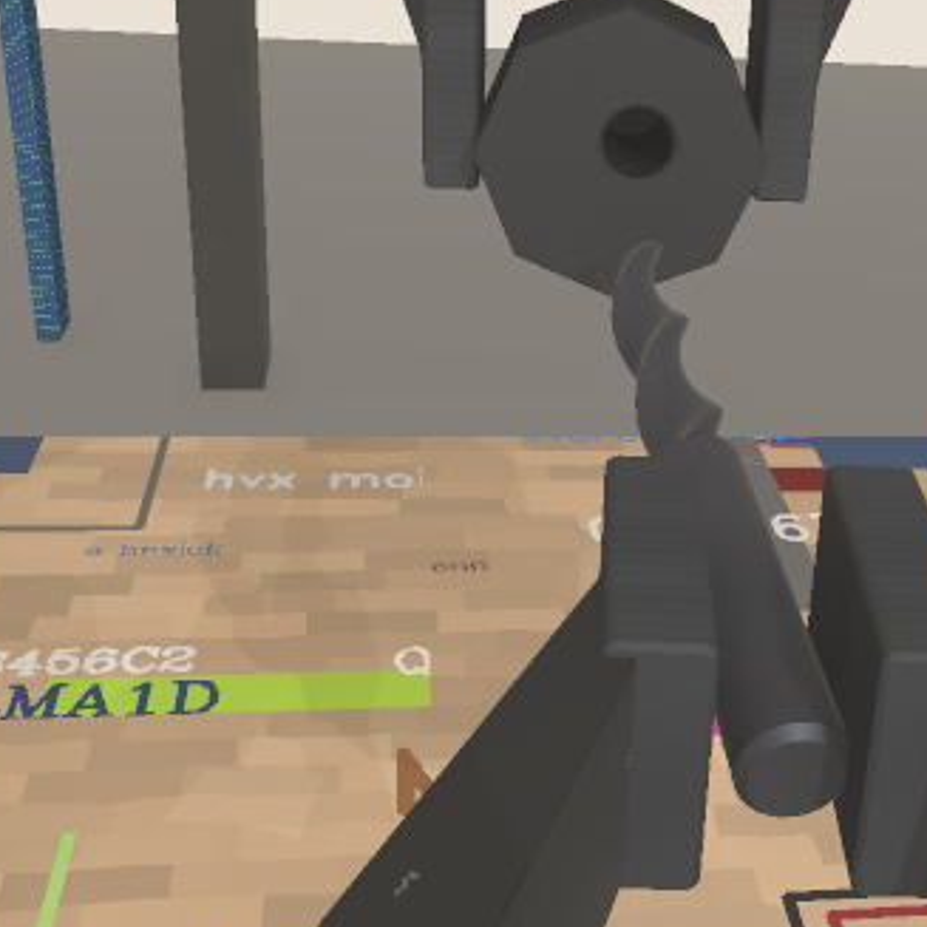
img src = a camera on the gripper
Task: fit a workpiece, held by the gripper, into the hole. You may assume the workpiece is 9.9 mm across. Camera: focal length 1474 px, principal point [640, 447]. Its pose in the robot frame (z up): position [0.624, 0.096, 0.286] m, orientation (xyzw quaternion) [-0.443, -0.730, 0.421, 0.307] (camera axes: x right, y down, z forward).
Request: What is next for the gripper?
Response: Swing the workpiece's back end 4° to the left and 4° toward the viewer, pivoting on its leading end. Move the workpiece 3.8 mm to the right and 13.0 mm toward the viewer. Then push it straight in.
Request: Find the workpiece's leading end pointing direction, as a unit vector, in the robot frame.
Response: [-0.84, -0.54, 0.03]
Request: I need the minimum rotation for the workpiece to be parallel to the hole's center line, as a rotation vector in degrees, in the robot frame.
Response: [2, -3, -5]
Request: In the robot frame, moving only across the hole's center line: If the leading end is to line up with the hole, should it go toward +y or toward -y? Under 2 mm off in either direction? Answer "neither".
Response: neither
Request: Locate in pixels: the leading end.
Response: [629, 259]
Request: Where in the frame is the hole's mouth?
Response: [638, 145]
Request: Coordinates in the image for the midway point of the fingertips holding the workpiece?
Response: [751, 566]
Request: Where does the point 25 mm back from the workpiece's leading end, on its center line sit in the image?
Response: [653, 335]
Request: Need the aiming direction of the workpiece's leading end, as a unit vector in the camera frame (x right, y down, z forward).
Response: [-0.13, -0.49, 0.86]
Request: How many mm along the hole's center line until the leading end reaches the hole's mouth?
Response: Can't tell exactly when looking along the axis: about 9 to 32 mm. A look from the side would settle it.
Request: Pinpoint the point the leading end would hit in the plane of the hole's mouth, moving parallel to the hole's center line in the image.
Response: [626, 234]
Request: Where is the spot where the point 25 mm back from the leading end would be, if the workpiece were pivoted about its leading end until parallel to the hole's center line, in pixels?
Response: [637, 323]
